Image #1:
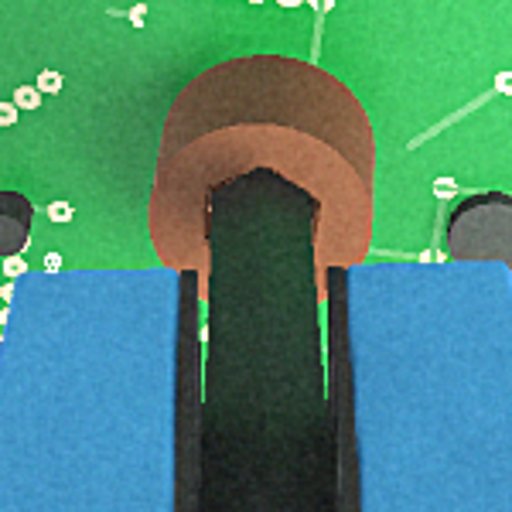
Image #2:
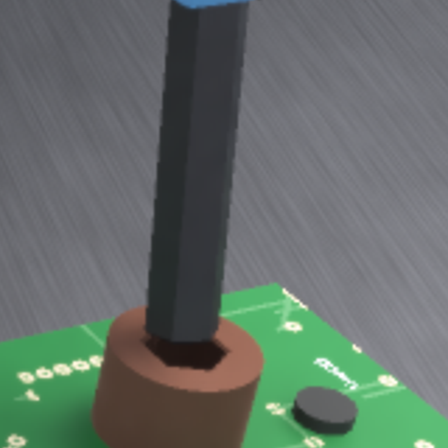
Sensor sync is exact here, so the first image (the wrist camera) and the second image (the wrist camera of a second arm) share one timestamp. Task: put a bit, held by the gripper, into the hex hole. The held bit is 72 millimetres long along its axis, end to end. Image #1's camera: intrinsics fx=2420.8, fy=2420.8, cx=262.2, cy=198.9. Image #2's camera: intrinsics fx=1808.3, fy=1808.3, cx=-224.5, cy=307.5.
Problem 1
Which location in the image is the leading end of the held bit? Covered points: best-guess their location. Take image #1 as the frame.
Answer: [260, 216]
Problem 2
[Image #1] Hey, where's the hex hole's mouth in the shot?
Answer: [260, 222]
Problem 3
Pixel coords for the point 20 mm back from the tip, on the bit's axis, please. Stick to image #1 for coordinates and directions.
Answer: [263, 314]
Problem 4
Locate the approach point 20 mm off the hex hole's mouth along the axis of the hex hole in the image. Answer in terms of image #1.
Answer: [242, 382]
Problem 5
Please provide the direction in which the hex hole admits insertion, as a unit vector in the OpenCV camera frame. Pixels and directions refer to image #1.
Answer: [0.06, -0.52, 0.86]
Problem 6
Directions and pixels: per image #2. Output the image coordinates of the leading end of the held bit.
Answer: [181, 333]
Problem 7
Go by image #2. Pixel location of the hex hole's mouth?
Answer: [185, 346]
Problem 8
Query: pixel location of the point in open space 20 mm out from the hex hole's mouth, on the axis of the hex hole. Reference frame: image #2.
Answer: [225, 178]
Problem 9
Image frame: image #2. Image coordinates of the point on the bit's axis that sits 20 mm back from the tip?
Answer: [197, 148]
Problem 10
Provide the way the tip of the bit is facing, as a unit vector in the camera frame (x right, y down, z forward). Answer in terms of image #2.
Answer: [0.00, 0.94, 0.34]
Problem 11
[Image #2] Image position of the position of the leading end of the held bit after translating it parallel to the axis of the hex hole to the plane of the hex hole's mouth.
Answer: [179, 341]
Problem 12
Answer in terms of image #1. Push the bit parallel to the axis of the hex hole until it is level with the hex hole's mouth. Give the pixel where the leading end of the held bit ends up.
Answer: [261, 209]
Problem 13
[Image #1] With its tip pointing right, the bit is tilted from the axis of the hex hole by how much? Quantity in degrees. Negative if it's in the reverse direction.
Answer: -2.3
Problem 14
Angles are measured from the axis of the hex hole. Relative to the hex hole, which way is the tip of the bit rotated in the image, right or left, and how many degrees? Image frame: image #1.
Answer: Left, 2.3 degrees
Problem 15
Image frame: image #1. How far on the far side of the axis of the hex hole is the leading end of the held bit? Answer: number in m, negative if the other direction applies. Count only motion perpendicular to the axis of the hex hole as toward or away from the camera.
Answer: -0.001
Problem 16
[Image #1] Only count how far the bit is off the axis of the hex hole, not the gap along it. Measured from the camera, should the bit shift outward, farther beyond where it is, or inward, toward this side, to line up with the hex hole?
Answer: Outward
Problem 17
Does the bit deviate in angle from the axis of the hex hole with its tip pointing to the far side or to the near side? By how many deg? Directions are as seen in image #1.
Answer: 13.5 degrees to the far side
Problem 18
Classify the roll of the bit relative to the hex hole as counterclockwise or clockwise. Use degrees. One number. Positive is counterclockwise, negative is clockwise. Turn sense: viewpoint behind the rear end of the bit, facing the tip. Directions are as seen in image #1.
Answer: 8.0
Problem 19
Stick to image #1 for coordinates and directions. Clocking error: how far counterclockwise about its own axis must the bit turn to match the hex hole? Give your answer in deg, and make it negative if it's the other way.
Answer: -8.0
